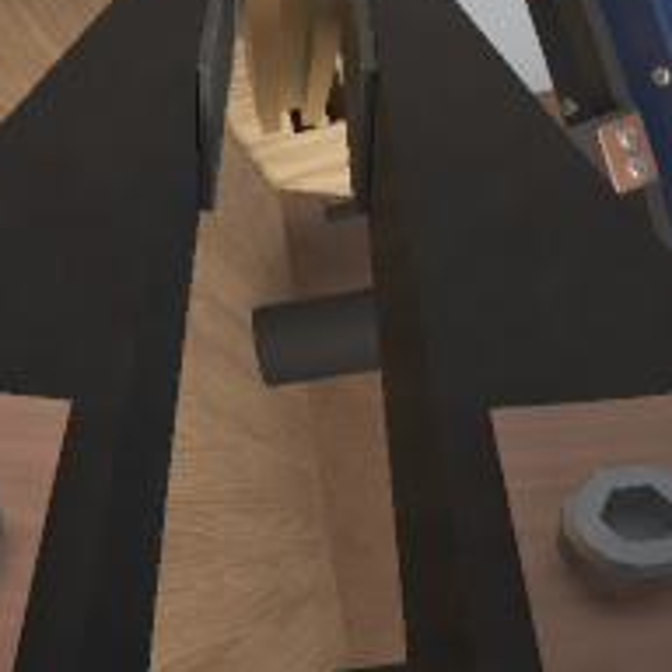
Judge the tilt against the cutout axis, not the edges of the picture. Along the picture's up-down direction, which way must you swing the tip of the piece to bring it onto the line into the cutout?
Upward
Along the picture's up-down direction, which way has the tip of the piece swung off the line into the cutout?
Downward
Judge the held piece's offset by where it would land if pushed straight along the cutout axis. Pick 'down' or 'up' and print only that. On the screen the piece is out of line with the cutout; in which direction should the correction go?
up
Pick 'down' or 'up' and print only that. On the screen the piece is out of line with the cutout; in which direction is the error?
down
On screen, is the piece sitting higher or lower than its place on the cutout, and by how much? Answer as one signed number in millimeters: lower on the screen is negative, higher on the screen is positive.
-3 mm
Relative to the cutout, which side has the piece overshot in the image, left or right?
Left
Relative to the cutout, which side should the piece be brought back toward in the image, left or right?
Right
